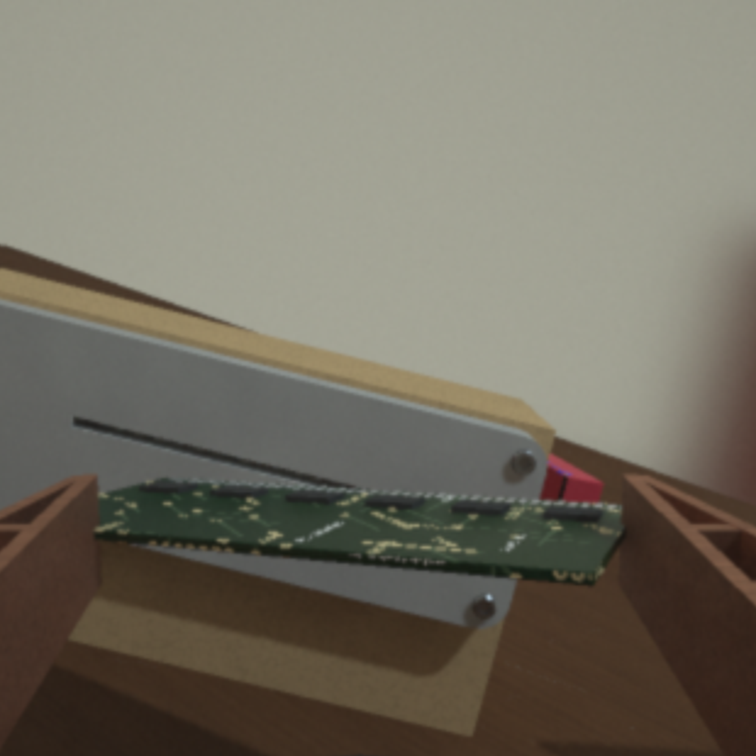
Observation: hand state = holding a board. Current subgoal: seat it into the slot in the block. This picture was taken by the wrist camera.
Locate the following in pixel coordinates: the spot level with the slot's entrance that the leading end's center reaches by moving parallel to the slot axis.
(375, 446)

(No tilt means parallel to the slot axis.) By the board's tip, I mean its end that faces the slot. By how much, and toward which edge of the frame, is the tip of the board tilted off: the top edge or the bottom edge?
5° toward the bottom edge

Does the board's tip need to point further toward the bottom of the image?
No

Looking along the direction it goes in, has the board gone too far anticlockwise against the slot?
Yes

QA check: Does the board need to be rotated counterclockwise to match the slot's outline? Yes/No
No

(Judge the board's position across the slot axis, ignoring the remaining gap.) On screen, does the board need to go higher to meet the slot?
No

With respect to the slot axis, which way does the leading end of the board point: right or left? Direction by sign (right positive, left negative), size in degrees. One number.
22

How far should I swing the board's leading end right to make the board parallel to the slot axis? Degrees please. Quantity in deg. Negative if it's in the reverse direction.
-22

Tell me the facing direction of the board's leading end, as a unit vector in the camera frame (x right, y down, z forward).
[0.37, 0.00, 0.93]

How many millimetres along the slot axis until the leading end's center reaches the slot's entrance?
Hard to tell when looking along the axis: about 22 to 45 mm. A look from the side would settle it.

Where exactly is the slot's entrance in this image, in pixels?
(269, 470)

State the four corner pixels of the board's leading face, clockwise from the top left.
(176, 477), (625, 505), (625, 515), (176, 486)

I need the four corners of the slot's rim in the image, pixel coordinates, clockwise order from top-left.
(81, 419), (458, 512), (456, 521), (79, 427)

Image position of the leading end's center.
(380, 494)
